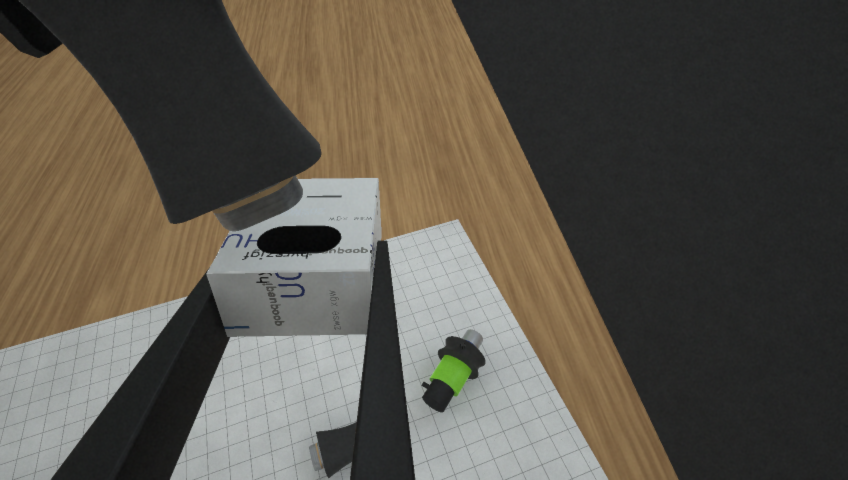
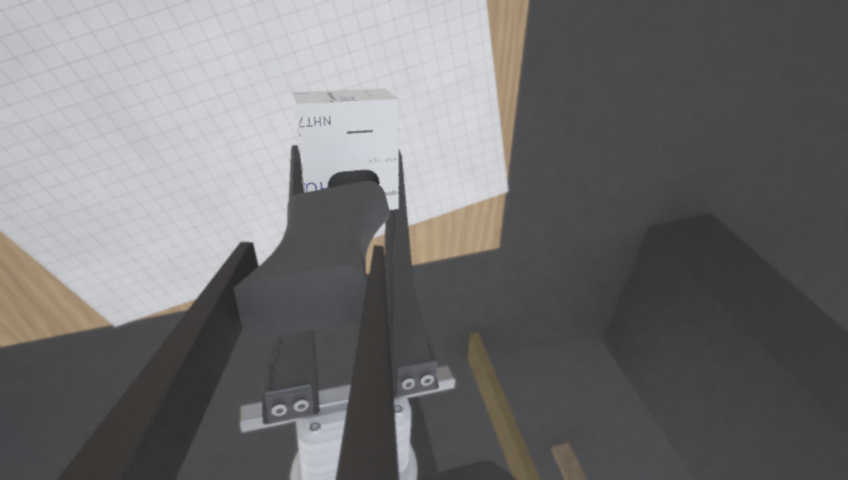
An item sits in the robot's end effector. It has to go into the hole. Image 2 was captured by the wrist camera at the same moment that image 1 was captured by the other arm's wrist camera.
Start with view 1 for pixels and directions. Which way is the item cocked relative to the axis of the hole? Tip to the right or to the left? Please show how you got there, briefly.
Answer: Tip at [265, 209]
30 mm back along its center line: [160, 42]
If it were straight, that would be at [225, 30]
The difference has a component of 68.7 px to the left
At about 7.54 px/mm, that's 68.7 / 7.54 = 9.1 mm
Its tail end leans asin(9.1 / 30) = 18° that way, so its tip points to the right
=> Right

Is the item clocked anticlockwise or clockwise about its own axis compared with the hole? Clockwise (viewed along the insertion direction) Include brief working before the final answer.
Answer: Across its tip, its midline runs from [227, 225] to [302, 193]
Matched to the hole, that would run from [229, 220] to [301, 198]
So it's rolled about 13° anticlockwise
=> Anticlockwise

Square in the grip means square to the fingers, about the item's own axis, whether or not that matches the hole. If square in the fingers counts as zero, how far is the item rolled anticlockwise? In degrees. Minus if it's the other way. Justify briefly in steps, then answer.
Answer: Across its tip, its midline runs from [227, 225] to [302, 193]
Square in the fingers, that would run from [229, 220] to [301, 198]
So it's rolled about 13° anticlockwise
=> 13
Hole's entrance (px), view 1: [299, 239]
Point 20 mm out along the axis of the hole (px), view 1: [282, 141]
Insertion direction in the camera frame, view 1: [0.00, 0.82, 0.57]
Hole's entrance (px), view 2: [353, 185]
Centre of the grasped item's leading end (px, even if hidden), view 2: [342, 200]
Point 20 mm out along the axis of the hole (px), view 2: [367, 212]
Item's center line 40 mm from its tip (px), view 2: [311, 279]
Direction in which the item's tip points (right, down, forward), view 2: [0.02, -0.48, 0.88]
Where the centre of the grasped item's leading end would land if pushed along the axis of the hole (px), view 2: [338, 190]
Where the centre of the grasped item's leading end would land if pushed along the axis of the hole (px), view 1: [272, 243]
